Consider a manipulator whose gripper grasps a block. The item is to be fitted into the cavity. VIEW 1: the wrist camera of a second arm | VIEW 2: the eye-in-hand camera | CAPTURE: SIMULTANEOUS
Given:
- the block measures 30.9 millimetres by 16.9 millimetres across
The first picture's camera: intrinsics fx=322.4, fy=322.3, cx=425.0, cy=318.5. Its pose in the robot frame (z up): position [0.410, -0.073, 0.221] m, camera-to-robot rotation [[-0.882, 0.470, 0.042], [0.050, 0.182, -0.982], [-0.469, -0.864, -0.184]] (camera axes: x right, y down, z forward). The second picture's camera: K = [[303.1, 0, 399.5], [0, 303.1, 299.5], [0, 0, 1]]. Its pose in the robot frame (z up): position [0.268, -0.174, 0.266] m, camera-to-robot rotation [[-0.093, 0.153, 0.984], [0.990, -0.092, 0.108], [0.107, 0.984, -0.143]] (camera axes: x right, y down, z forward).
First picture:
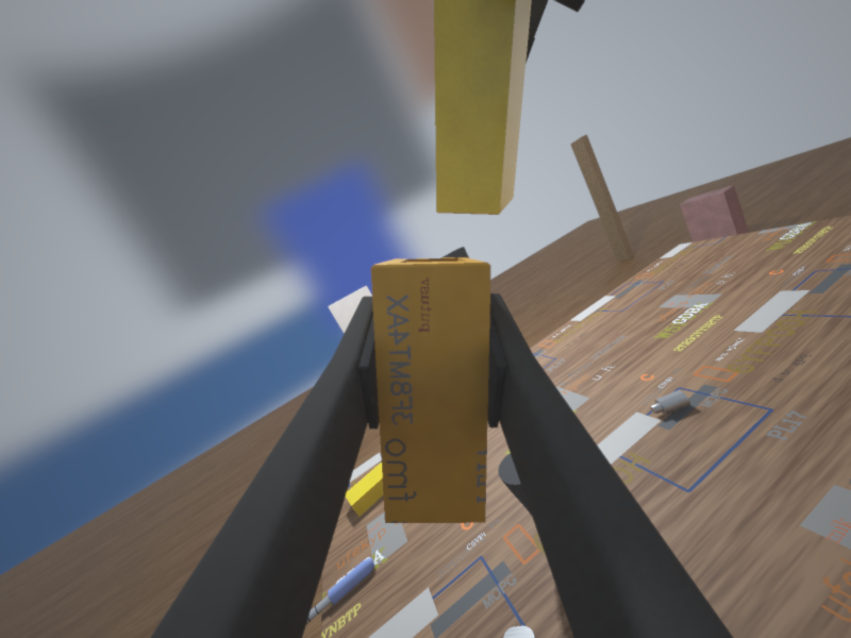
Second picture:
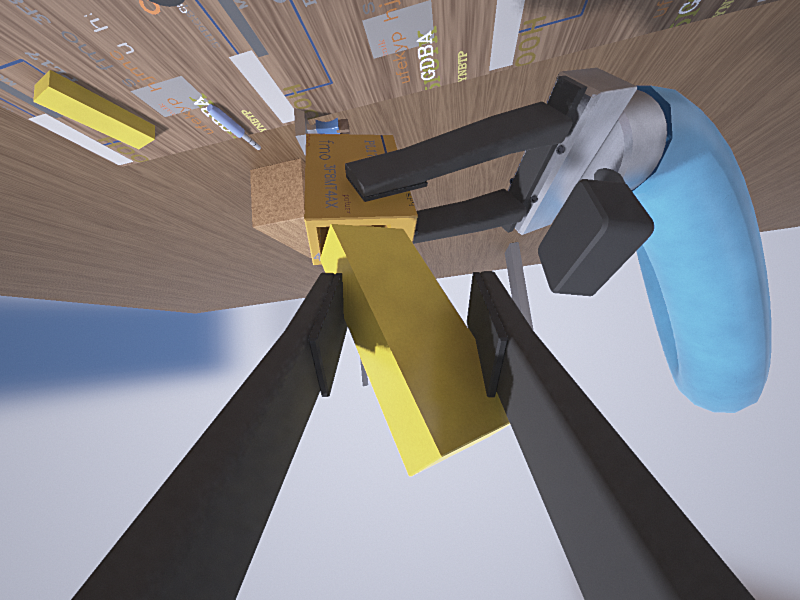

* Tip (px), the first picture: (478, 205)
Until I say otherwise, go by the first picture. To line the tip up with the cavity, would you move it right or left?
Left
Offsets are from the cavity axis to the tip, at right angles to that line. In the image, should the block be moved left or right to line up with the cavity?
Left
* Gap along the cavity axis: 15.9 mm
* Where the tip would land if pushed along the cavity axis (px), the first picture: (478, 259)
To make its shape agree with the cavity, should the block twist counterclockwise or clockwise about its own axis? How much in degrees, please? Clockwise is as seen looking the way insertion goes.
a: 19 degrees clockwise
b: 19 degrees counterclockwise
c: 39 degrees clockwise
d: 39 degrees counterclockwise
b
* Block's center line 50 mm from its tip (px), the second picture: (419, 350)
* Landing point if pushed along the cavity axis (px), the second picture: (358, 216)
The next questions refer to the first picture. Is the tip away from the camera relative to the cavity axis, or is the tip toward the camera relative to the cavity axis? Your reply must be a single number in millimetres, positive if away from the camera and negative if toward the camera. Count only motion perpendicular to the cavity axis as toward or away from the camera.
-0.9
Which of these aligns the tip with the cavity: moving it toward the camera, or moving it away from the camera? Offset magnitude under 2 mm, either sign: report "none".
none
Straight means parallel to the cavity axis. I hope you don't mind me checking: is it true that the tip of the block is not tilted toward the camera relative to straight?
Yes
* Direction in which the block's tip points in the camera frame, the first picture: [0.03, 0.89, 0.46]
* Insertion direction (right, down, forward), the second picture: [-0.16, -0.81, 0.57]
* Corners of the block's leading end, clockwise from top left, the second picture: (330, 223), (403, 228), (387, 258), (319, 258)
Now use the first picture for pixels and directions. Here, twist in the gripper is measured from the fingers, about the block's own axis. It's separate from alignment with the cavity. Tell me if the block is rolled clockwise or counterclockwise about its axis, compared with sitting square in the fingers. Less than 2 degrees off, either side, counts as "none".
Clockwise
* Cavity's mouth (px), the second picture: (354, 241)
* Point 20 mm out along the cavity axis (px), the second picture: (358, 274)
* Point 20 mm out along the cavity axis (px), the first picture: (432, 193)
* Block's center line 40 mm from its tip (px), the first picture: (486, 33)
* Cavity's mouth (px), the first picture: (433, 259)
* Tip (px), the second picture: (362, 243)
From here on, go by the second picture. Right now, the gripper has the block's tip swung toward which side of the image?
Left
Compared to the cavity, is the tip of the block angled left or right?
Left.
